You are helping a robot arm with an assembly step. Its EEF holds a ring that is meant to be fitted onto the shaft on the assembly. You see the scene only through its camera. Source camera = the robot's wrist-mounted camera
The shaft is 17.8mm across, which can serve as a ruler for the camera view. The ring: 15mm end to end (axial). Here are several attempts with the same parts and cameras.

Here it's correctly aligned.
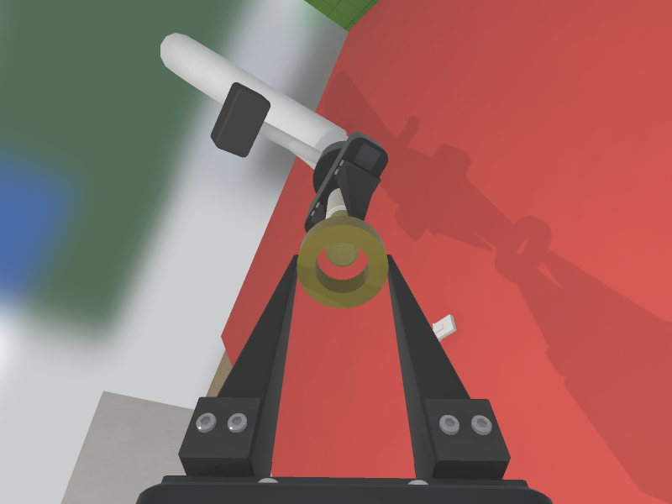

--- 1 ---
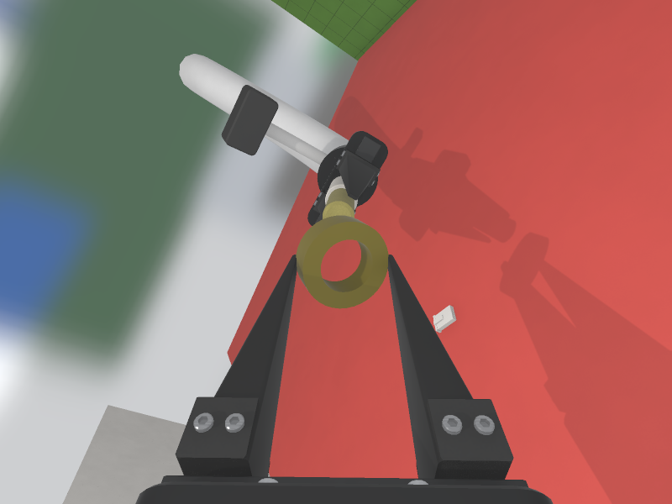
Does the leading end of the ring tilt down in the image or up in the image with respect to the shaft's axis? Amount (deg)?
0°
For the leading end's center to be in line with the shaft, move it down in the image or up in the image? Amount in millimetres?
up, 16.0 mm
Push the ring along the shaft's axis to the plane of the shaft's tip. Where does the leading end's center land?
(338, 245)

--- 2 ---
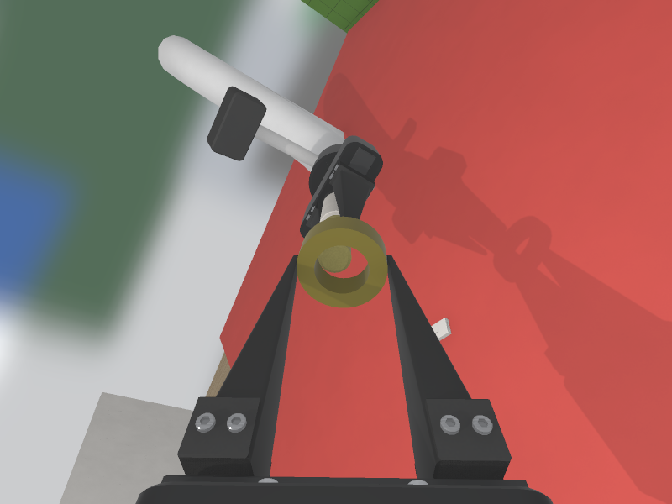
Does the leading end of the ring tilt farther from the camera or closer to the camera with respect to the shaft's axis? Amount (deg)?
closer, 5°
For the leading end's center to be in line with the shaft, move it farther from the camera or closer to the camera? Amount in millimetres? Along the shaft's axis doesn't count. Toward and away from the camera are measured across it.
farther, 3.8 mm
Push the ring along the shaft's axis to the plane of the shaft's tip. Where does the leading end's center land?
(343, 252)
